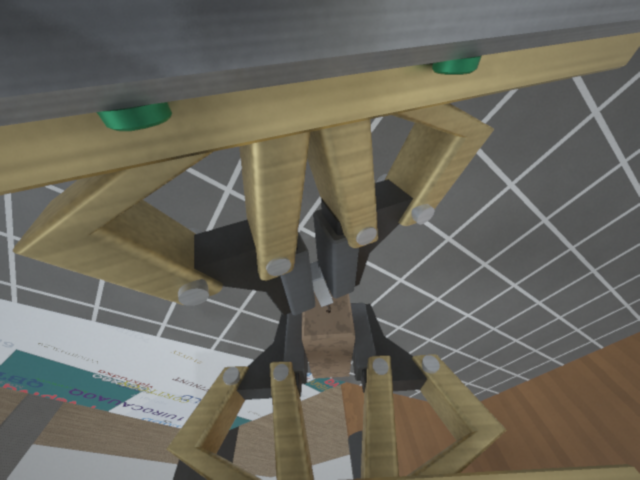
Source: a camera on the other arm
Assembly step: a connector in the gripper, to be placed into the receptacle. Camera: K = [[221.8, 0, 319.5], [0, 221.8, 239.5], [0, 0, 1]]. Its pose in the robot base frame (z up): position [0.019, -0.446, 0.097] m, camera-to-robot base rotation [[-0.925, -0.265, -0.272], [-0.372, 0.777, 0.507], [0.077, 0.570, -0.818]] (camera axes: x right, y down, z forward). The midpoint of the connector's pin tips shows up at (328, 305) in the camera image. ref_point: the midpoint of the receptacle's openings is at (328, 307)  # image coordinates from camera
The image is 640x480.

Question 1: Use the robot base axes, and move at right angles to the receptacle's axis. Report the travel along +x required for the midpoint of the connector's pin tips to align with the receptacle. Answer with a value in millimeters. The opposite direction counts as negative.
0
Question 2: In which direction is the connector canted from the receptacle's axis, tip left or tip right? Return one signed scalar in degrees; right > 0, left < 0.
10.4
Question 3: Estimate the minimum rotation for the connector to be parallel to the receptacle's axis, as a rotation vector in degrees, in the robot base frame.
[1, -2, -10]
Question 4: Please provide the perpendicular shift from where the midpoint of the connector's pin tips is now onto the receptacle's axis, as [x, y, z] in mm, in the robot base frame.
[0.1, -0.1, -1.0]
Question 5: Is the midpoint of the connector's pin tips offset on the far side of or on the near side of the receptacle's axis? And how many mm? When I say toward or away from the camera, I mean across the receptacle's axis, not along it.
near side, 1 mm
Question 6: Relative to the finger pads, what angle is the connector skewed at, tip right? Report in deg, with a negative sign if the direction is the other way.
10.0
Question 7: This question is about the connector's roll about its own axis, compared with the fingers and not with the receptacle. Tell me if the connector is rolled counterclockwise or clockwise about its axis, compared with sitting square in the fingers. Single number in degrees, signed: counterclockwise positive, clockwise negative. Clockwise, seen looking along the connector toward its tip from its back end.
-8.6
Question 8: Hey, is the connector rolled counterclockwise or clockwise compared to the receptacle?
counterclockwise
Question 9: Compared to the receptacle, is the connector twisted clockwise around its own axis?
no
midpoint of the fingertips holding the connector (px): (317, 286)
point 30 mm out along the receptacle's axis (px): (325, 244)
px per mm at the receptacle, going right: 3.0
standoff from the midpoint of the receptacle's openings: 3 mm
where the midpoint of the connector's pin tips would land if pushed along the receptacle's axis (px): (329, 310)
